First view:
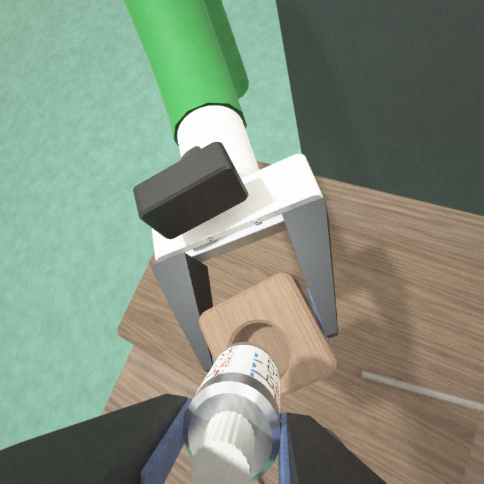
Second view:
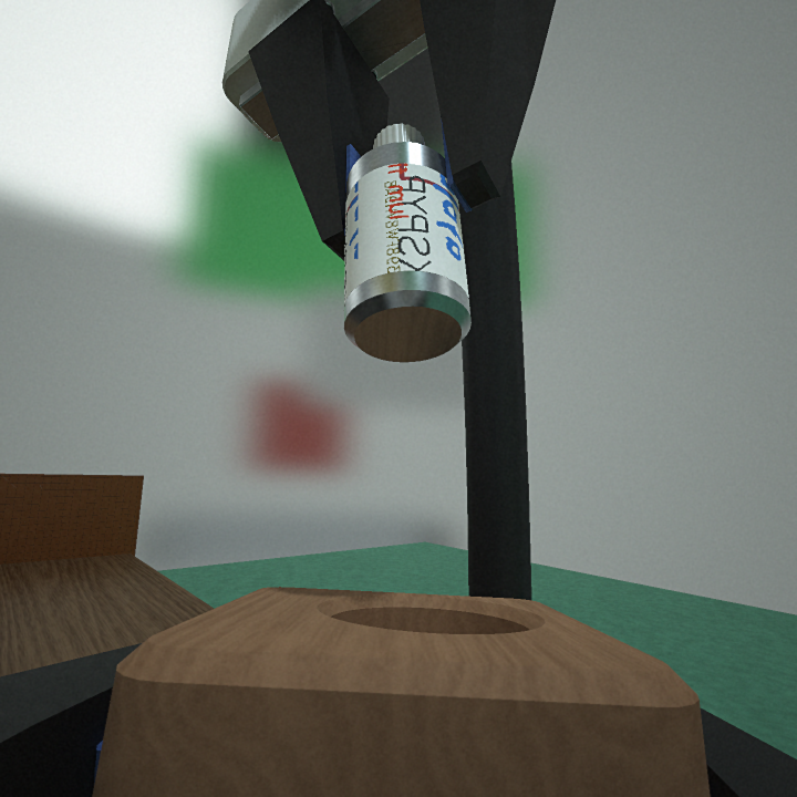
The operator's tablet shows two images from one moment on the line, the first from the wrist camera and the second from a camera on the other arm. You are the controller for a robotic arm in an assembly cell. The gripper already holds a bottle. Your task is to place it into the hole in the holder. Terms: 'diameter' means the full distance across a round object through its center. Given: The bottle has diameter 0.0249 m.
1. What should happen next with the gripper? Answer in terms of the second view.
Tilt the bottle's back end 4.8° right and 7.4° towards the camera, pivoting on its leading end. Move the bottle 6 mm right. Then slide it straight in.
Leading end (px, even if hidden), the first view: (246, 373)
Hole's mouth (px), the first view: (259, 354)
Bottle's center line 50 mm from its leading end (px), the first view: (222, 464)
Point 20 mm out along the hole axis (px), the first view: (251, 363)
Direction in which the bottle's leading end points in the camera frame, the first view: [0.12, 0.07, 0.99]
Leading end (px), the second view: (408, 337)
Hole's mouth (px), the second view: (429, 610)
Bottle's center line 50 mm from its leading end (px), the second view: (399, 155)
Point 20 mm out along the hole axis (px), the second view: (432, 490)
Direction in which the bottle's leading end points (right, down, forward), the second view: [0.03, 0.92, -0.40]
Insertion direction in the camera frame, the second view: [-0.05, 0.96, -0.27]
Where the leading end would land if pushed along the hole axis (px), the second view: (395, 610)
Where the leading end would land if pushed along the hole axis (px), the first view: (267, 347)
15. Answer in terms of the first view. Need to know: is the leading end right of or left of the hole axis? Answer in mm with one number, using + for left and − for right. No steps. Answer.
-4
